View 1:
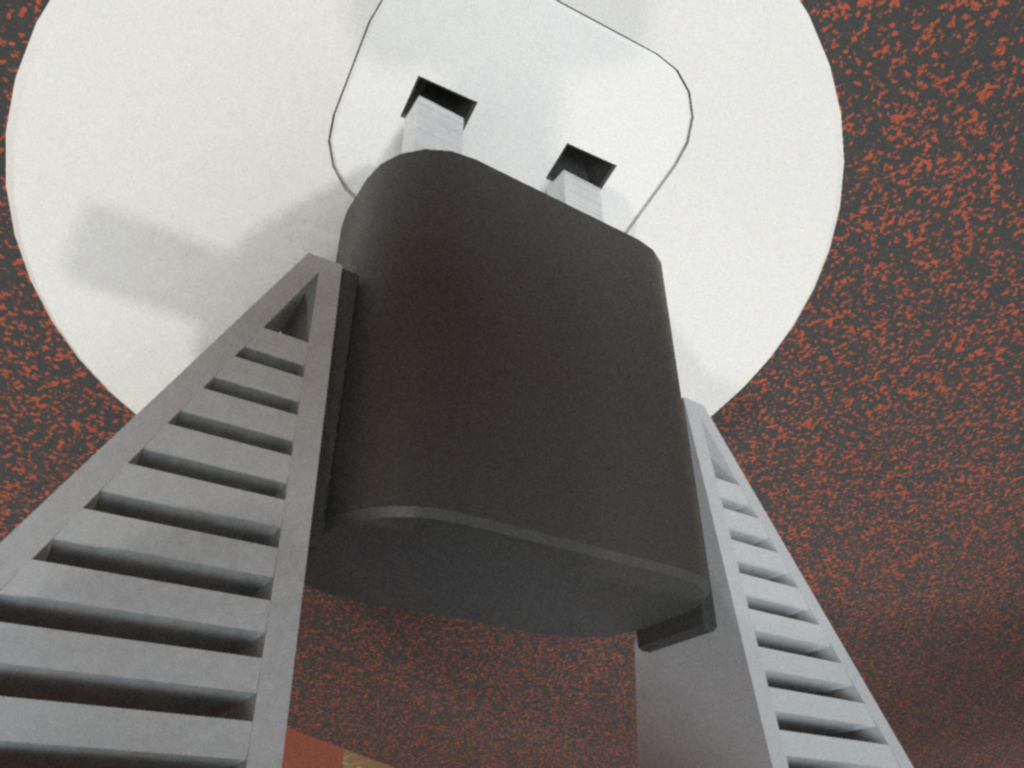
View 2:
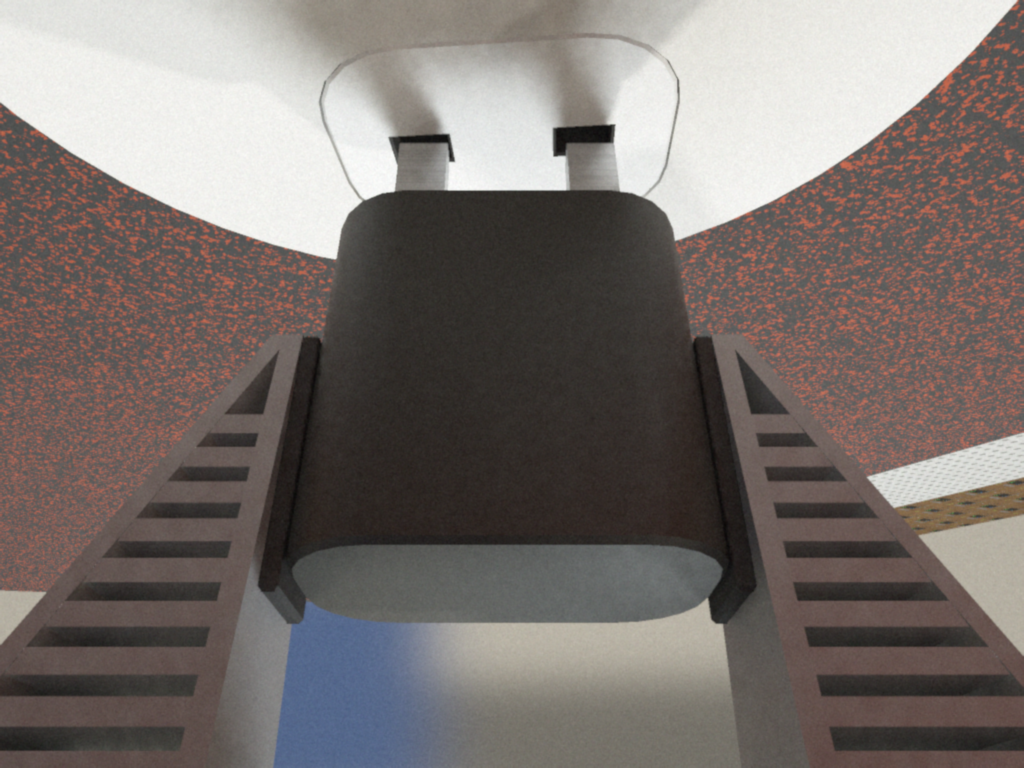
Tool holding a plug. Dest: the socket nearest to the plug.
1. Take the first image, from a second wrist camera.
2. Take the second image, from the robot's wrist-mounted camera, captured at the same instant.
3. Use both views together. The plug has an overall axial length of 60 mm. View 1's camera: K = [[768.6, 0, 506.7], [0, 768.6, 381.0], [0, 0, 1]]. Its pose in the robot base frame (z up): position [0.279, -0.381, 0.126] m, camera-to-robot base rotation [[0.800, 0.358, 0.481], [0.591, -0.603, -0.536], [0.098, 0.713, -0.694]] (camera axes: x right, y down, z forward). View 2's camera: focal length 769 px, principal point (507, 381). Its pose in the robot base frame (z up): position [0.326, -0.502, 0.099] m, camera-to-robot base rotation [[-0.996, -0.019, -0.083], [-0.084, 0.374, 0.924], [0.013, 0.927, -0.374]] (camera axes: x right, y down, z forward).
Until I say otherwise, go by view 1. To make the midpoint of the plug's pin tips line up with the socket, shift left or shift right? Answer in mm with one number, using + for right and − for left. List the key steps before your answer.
Tip at (507, 152), socket at (513, 142)
Gap along the axis ≈ 2.0 mm
Pushed straight in, it lands at (505, 145)
Its miss has a component of 7.7 px left
Scale that way ≈ 7.37 px/mm
Offset = 7.7 / 7.37 = 1.0 mm
Answer: 1.0
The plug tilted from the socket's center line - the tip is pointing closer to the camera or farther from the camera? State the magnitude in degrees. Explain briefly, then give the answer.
If it were straight, the plug would be seen about 30° from end-on
It's seen about 40° from end-on
Its rear end leans 40 - 30 = 10° farther from the camera, so its tip points closer to the camera
Answer: 10° closer
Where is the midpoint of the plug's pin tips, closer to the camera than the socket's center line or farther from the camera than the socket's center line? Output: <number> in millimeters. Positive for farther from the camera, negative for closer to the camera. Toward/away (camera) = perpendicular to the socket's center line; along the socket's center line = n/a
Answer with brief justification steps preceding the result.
View 1: tip at (507, 152), socket at (513, 142)
View 2: tip at (507, 153), socket at (502, 145)
Let g be the gap along the axis, d the offset away from view 1's camera, and s the offset to the right in view 1
s ≈ -1.0 mm
In view 1 it looks 1.2 mm out along the axis: 0.49 g + 0.87 d + 0.01 s = 1.2
In view 2 it looks 1.0 mm out along the axis: 0.78 g - 0.47 d + 0.42 s = 1.0
Solving: g = 2.0 mm, d = 0.3 mm
Answer: 0.3
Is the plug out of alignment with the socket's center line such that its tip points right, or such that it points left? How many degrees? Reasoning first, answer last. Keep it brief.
Tip at (507, 152)
50 mm back along its center line: (507, 491)
If it were straight, that would be at (562, 436)
The difference has a component of 68.1 px left
At about 10.66 px/mm, that's 68.1 / 10.66 = 6.4 mm
Its rear end leans asin(6.4 / 50) = 7° that way, so its tip points right
Answer: 7° right
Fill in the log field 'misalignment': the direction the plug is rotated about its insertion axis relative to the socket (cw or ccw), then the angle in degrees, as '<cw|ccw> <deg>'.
cw 4
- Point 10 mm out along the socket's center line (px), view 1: (521, 181)
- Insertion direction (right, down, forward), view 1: [-0.10, -0.71, 0.69]
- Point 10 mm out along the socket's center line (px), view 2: (503, 207)
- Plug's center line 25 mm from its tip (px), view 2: (507, 296)
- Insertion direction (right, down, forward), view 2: [-0.01, -0.93, 0.37]
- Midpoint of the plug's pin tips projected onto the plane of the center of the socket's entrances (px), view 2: (507, 141)
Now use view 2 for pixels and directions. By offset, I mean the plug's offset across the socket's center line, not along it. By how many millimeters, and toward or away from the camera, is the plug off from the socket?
0.9 mm toward the camera.
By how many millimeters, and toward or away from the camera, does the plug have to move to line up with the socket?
0.9 mm away from the camera.
